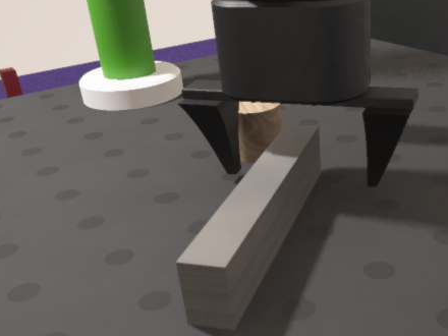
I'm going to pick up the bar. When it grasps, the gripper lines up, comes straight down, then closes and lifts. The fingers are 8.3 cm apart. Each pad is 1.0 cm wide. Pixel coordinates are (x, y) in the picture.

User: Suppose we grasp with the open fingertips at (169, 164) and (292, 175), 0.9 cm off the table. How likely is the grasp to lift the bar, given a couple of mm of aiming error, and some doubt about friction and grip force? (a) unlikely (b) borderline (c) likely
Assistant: a
